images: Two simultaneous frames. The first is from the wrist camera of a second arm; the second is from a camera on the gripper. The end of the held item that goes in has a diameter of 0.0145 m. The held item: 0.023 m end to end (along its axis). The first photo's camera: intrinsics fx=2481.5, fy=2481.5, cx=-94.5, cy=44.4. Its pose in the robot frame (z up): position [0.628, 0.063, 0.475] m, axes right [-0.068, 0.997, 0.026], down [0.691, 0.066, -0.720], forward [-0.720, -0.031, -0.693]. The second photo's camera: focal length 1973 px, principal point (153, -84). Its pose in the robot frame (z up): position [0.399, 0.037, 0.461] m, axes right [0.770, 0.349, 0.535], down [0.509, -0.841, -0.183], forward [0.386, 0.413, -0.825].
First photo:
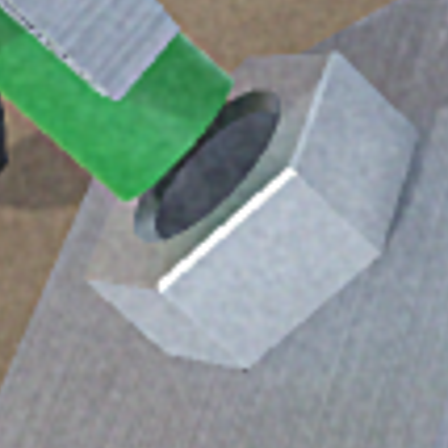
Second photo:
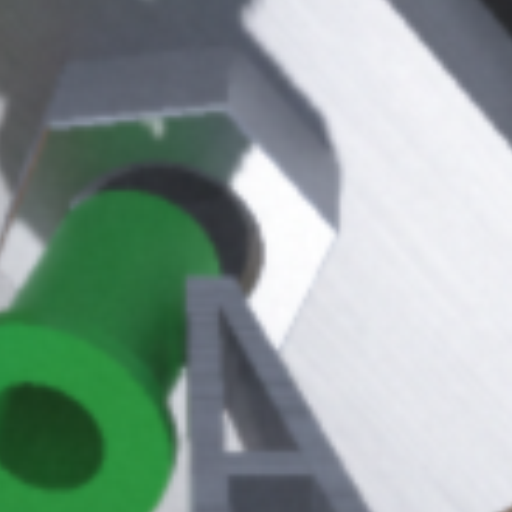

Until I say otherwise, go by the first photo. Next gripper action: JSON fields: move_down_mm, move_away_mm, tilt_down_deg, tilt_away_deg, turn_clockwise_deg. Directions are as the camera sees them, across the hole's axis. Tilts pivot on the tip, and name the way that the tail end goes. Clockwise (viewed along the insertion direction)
{"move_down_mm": -0.1, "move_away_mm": -1.9, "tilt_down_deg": -1, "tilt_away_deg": -11, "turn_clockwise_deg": 0}
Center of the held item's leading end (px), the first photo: (177, 140)
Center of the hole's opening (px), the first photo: (205, 165)
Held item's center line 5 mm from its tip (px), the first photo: (134, 102)
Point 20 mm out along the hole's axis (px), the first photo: (44, 14)
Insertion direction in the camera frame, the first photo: [0.71, 0.65, 0.25]
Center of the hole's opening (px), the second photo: (162, 250)
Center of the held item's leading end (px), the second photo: (136, 265)
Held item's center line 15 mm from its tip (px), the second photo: (78, 371)
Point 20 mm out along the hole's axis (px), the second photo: (137, 397)
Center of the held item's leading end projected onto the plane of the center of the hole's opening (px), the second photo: (140, 247)
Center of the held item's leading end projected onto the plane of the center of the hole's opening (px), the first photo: (199, 160)
